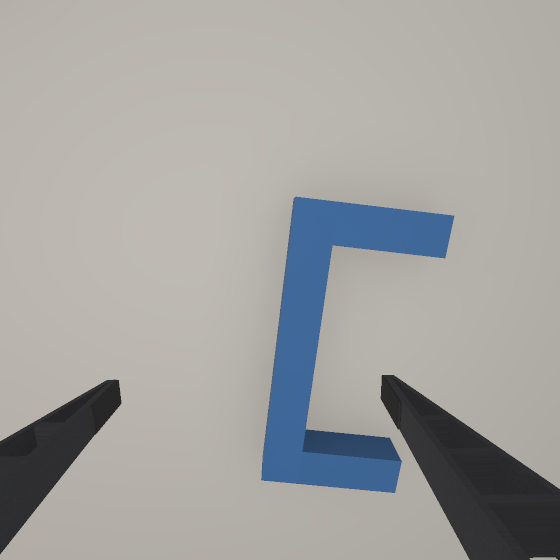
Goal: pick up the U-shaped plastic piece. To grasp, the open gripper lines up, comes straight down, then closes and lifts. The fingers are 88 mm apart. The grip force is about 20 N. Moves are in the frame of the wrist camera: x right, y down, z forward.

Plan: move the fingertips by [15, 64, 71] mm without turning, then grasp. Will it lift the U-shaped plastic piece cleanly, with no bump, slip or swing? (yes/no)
no

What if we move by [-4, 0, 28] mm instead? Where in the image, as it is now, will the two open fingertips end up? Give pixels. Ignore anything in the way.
[142, 369] and [350, 365]
